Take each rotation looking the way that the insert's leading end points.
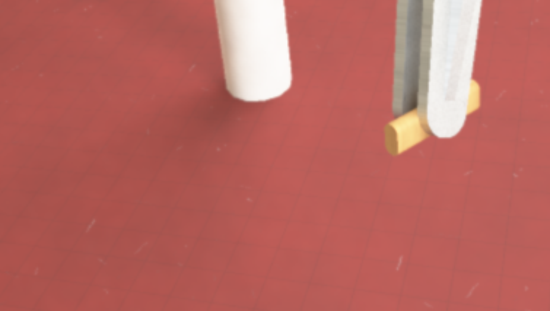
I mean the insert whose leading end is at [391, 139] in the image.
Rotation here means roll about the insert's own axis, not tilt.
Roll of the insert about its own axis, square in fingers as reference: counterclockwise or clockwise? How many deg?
counterclockwise, 16°
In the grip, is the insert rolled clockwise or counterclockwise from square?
counterclockwise
